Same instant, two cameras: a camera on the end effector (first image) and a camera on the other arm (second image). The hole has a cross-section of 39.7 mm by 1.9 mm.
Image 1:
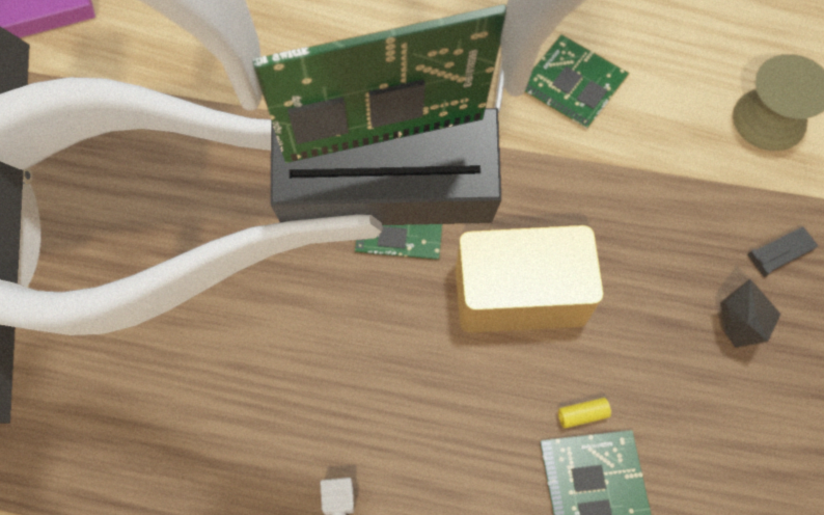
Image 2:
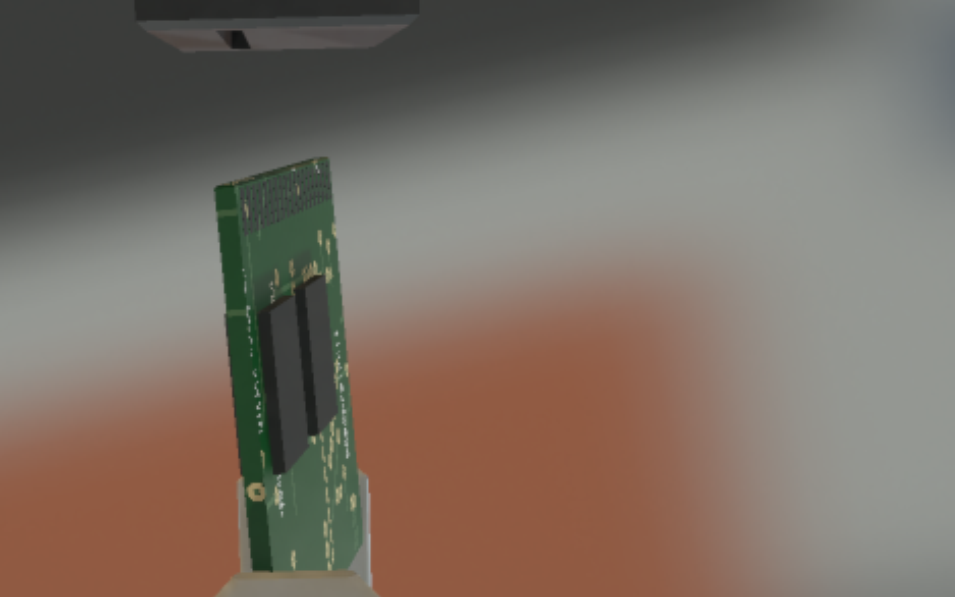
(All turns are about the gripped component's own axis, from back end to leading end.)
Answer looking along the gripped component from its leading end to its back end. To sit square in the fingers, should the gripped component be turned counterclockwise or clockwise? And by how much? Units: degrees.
counterclockwise, 10°
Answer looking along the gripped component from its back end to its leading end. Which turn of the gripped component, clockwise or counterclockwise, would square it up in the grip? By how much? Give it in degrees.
clockwise, 10°
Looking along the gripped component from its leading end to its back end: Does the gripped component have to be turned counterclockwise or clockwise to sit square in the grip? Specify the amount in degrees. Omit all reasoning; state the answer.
counterclockwise, 10°
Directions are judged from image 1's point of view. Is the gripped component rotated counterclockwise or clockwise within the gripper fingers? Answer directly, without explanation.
counterclockwise
